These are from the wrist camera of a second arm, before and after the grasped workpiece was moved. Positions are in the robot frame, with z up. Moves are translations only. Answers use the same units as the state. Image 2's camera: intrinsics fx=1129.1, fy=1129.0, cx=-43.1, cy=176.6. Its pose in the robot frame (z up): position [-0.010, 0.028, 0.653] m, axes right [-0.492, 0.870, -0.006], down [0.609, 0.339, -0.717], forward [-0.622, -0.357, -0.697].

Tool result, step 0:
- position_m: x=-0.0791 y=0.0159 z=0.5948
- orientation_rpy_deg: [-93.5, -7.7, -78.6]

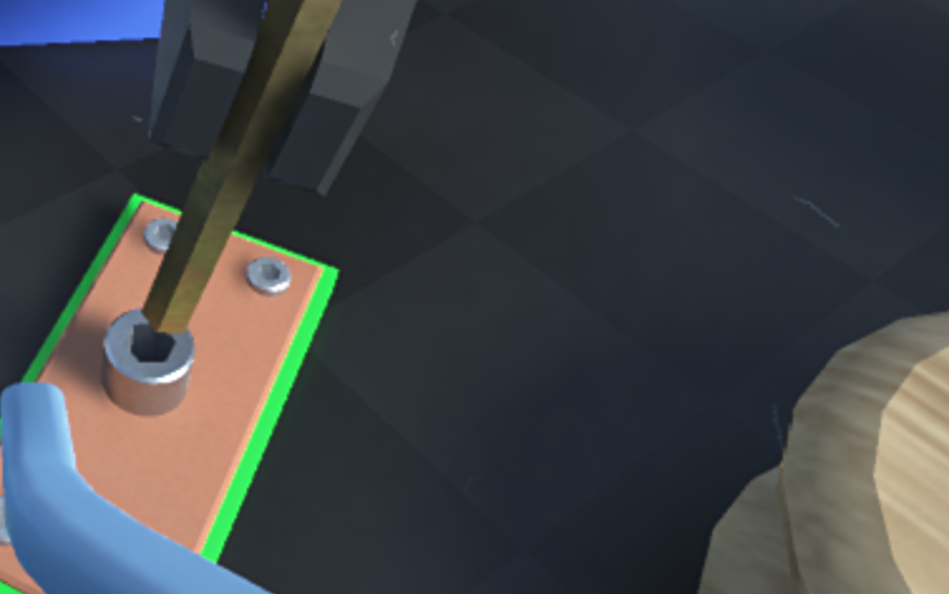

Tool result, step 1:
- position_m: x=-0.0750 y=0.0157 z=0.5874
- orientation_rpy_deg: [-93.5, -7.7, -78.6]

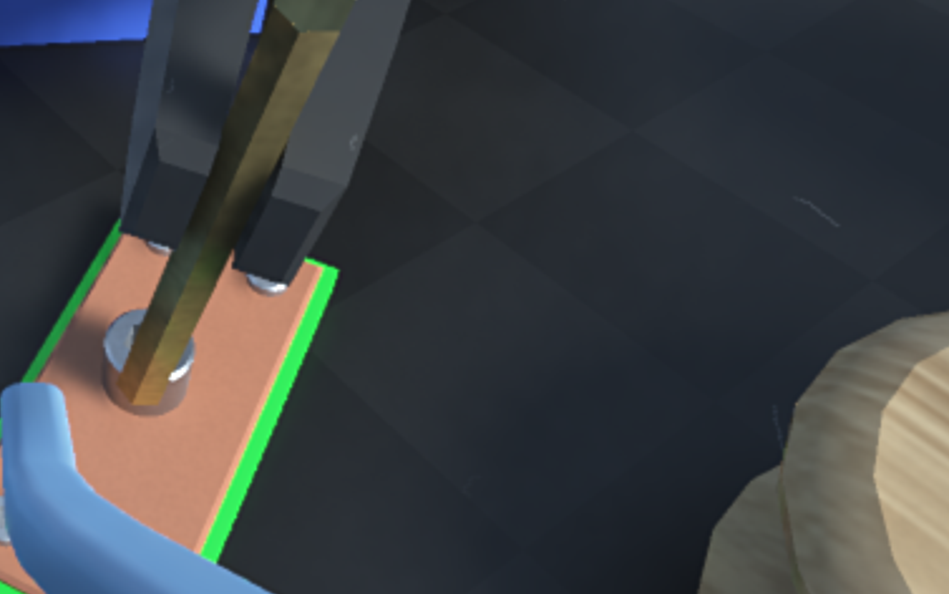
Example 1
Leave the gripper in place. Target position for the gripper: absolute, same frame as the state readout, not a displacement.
x=-0.0750 y=0.0157 z=0.5874
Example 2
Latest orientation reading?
[-93.5, -7.7, -78.6]
